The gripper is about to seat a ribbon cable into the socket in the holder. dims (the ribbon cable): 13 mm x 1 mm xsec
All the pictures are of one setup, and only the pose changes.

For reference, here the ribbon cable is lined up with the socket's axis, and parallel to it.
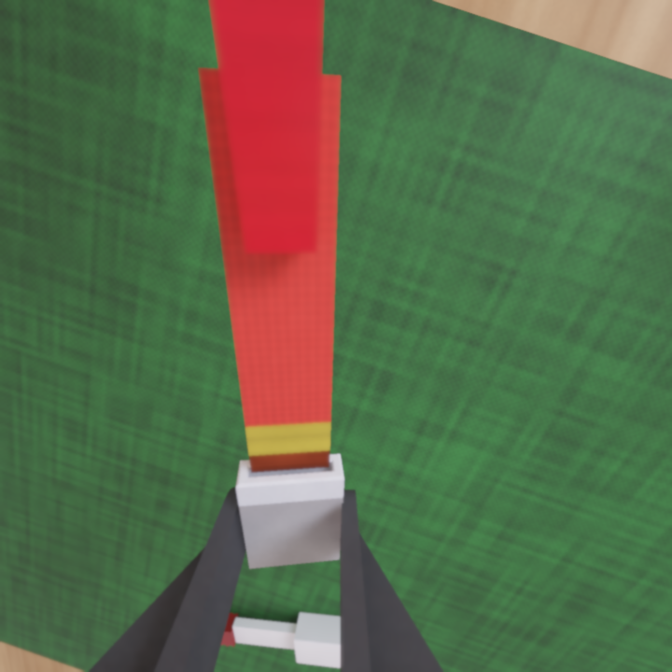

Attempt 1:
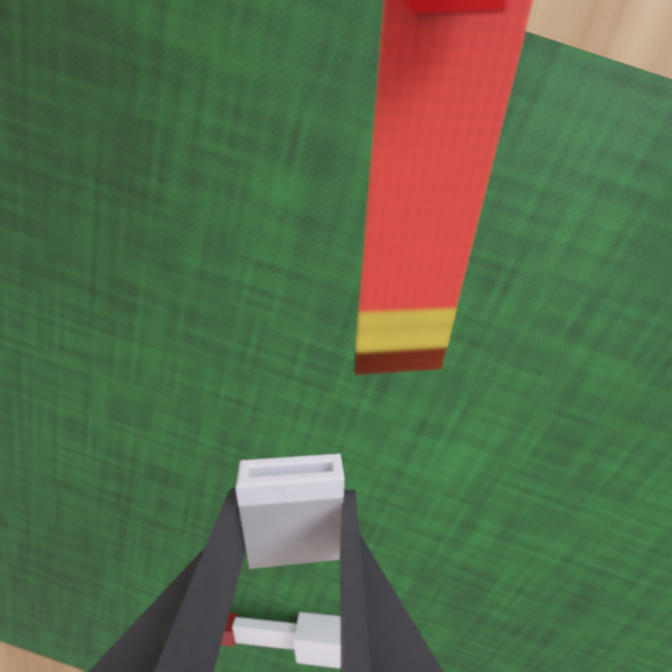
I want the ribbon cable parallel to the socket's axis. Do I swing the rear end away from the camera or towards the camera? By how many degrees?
Away, 4°
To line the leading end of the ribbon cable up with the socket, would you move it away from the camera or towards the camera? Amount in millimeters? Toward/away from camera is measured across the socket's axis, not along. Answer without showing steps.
Towards, 2 mm
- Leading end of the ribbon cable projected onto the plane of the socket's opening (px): (384, 463)

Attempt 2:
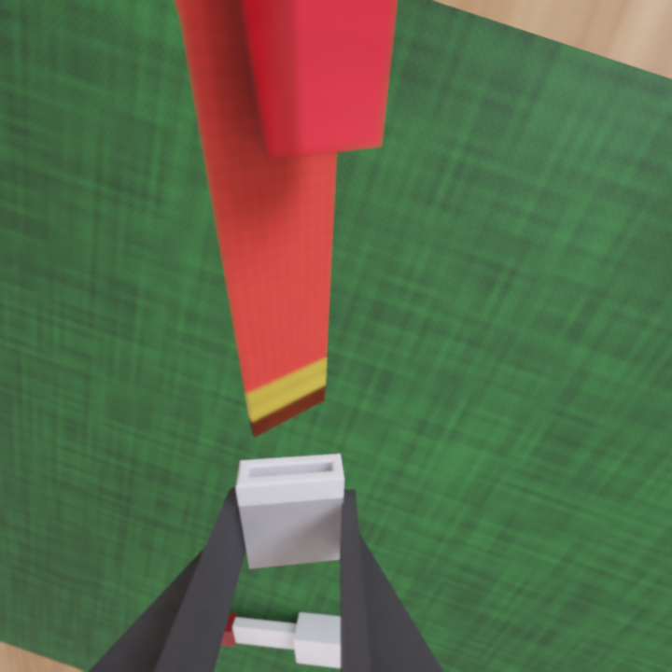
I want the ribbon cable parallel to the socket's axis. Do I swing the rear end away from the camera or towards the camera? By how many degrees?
Away, 11°
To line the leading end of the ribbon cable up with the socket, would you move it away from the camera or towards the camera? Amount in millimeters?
Towards, 3 mm
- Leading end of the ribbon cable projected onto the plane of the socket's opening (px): (291, 456)

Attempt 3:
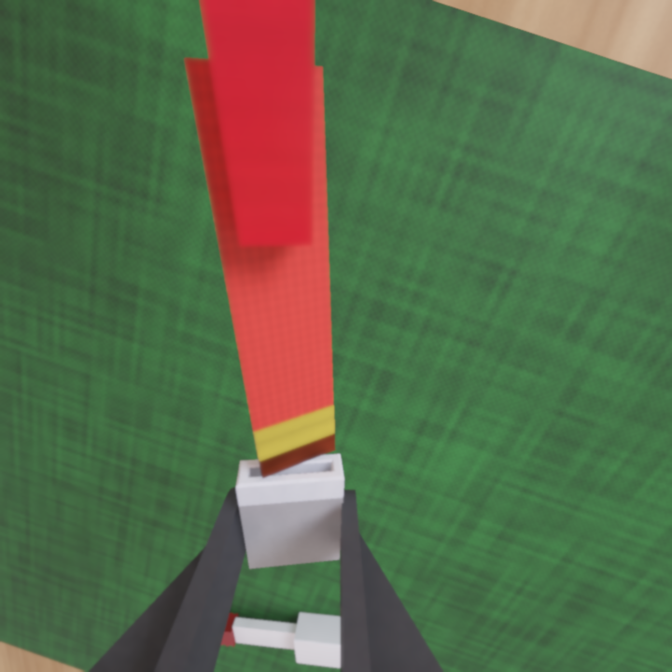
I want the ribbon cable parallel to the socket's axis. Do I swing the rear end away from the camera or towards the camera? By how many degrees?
0°
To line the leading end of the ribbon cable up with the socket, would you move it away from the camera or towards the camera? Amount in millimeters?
0 mm
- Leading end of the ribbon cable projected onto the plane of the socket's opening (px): (299, 465)

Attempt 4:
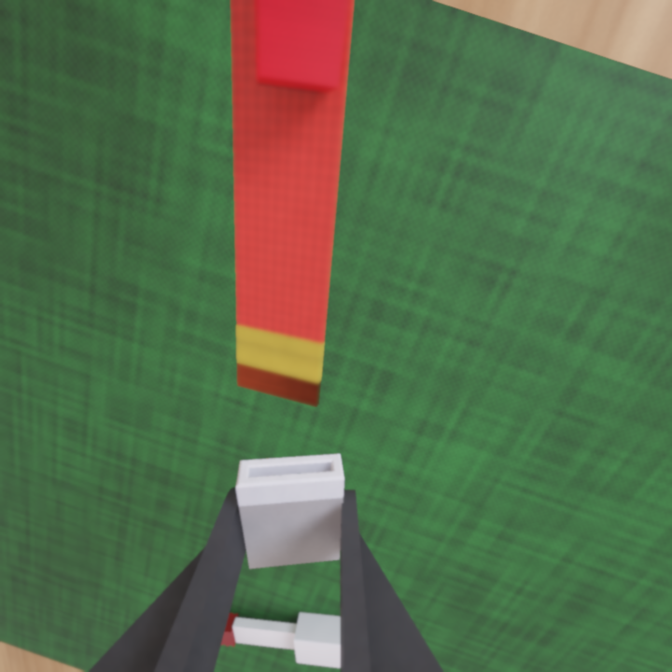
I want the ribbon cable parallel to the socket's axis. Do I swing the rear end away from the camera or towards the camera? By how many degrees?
Towards, 5°
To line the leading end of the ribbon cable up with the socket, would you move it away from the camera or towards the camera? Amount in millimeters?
Towards, 1 mm
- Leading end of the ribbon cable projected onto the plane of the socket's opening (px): (281, 463)

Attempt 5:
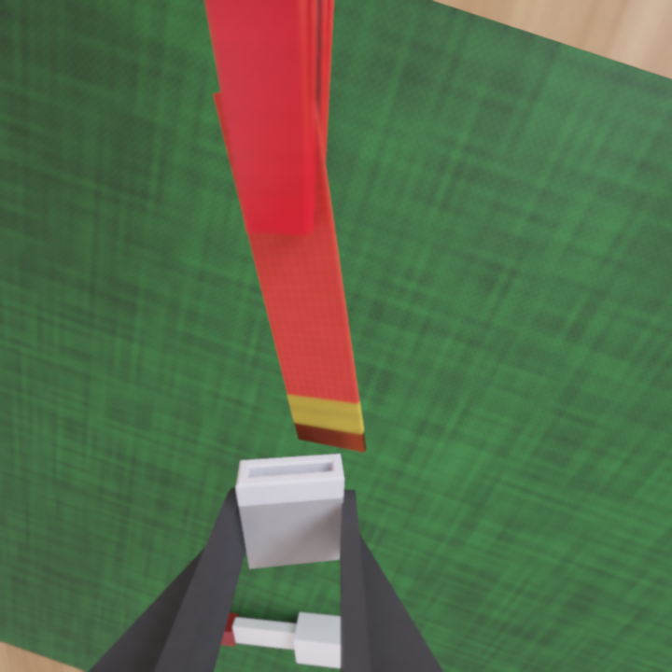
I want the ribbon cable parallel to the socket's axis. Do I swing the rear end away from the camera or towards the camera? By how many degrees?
Towards, 4°
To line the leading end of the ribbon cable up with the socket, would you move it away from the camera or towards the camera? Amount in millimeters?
Towards, 4 mm
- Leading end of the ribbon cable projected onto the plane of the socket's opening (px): (330, 449)

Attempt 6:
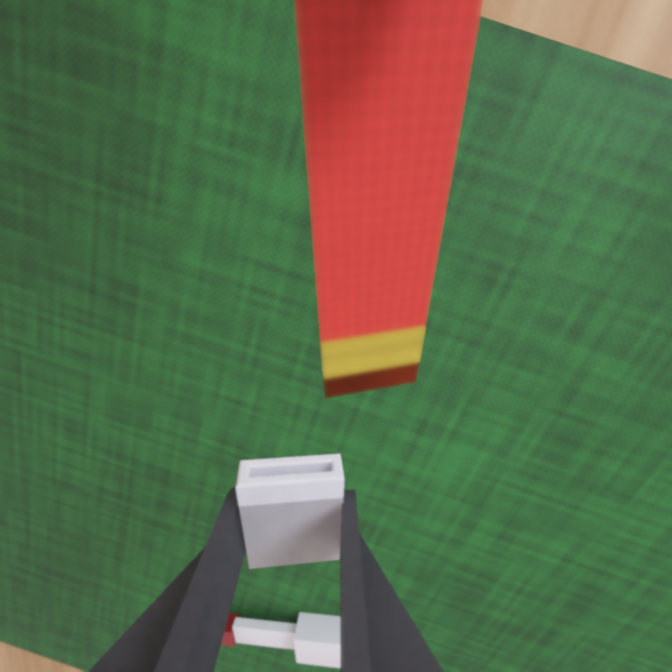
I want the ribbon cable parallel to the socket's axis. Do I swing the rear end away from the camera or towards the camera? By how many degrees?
Away, 11°
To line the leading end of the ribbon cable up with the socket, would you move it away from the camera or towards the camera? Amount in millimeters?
Away, 1 mm
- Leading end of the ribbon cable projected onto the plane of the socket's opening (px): (362, 476)

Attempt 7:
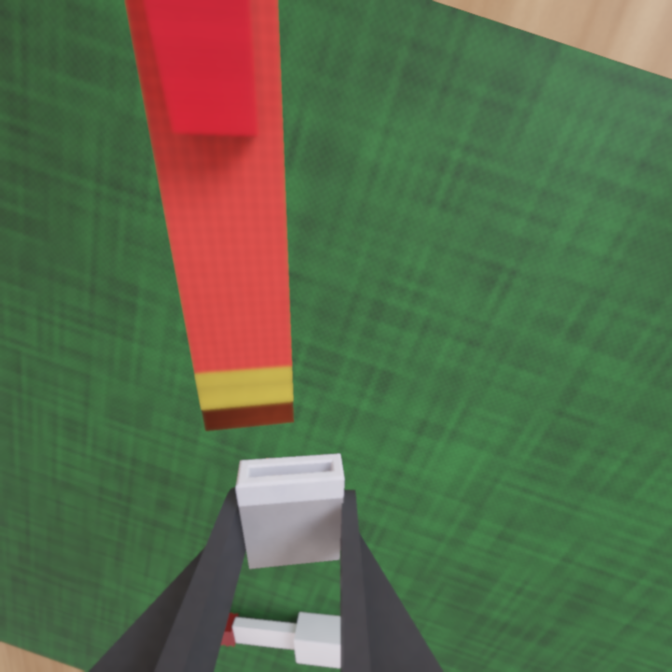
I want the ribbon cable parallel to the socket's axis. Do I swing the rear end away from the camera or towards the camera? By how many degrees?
Towards, 2°
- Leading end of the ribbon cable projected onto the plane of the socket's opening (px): (256, 471)
